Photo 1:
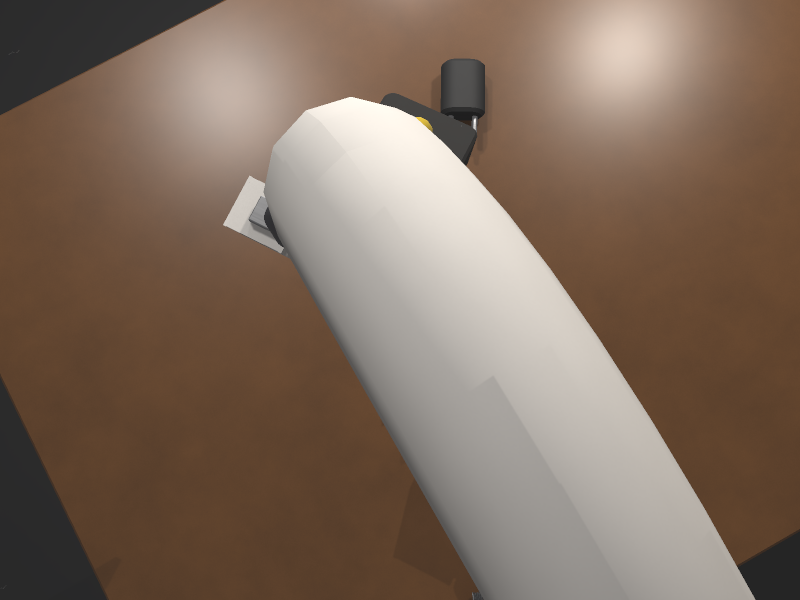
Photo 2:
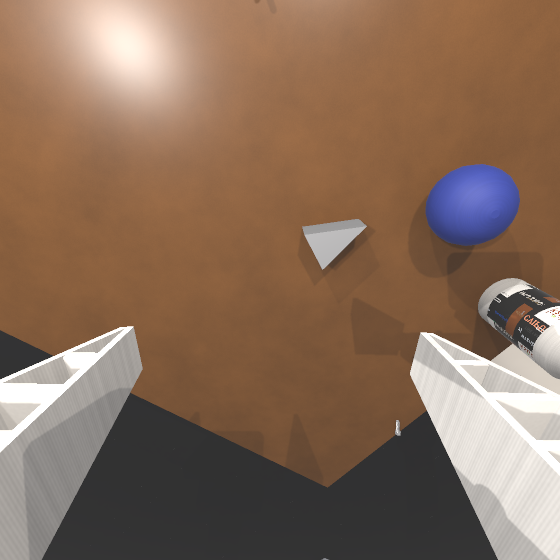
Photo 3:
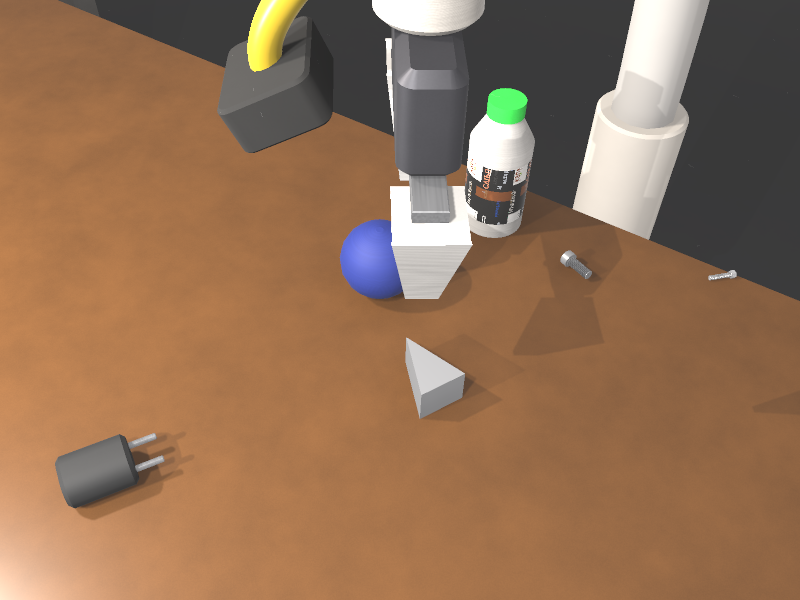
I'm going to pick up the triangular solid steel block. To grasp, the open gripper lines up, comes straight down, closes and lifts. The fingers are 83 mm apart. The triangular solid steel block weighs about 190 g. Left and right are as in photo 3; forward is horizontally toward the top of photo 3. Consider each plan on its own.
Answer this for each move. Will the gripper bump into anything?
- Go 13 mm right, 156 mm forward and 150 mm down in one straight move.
No.
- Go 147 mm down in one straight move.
No.
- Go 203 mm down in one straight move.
Yes.
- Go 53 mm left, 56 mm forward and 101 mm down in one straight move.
No.
